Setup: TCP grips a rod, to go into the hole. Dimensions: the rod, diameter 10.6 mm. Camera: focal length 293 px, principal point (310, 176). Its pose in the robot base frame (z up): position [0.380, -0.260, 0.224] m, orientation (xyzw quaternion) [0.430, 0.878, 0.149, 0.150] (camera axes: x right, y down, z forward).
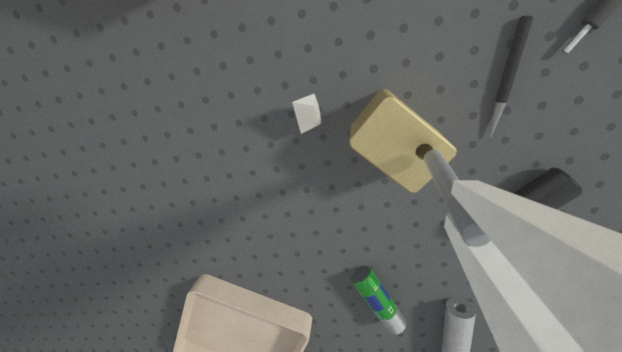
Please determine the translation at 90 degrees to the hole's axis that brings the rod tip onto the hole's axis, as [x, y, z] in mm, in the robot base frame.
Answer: [1.4, -2.9, 0.0]

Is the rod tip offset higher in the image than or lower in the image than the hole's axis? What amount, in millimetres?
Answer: lower, 0.6 mm
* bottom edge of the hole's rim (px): (423, 159)
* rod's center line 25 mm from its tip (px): (442, 175)
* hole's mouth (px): (424, 151)

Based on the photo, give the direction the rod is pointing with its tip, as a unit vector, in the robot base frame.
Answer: [-0.05, 0.00, -1.00]

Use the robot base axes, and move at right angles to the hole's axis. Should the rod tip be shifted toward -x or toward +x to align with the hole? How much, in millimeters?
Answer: +x, 1.4 mm

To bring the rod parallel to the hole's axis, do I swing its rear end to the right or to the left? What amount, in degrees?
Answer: right, 1 deg
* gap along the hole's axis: 8.8 mm

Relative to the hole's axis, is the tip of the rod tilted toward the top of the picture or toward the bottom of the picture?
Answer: up

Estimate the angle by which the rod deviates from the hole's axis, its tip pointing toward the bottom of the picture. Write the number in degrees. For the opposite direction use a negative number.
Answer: -2

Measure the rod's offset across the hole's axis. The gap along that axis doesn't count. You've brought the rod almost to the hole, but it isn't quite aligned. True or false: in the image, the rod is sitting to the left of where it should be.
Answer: False
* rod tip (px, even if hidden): (432, 157)
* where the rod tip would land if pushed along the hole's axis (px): (429, 152)
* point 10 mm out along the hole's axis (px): (428, 157)
